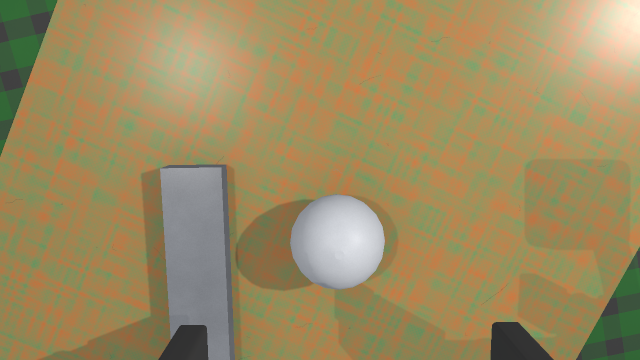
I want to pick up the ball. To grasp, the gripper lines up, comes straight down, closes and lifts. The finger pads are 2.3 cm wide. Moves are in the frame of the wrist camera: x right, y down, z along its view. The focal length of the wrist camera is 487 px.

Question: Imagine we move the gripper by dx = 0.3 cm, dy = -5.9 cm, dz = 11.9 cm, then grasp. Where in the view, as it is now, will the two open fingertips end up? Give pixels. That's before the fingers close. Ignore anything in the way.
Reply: (259, 184) and (423, 182)

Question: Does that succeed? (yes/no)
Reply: no

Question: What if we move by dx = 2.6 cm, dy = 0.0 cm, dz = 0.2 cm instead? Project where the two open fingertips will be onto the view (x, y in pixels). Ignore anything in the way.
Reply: (284, 358) and (561, 355)

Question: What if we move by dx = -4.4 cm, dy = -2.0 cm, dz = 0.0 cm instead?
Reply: (80, 301) and (362, 298)
